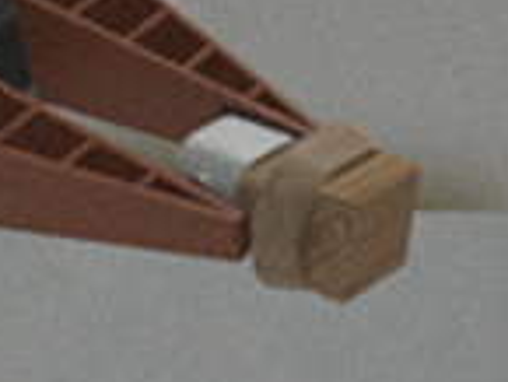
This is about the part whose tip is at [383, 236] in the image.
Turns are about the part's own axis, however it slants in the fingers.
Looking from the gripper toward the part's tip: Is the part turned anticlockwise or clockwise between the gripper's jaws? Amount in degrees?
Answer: anticlockwise, 10.6 degrees

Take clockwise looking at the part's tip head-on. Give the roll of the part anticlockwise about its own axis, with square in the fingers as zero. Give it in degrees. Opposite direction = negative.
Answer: -10.6

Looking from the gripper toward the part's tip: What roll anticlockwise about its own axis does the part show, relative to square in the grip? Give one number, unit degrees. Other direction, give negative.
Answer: 10.6
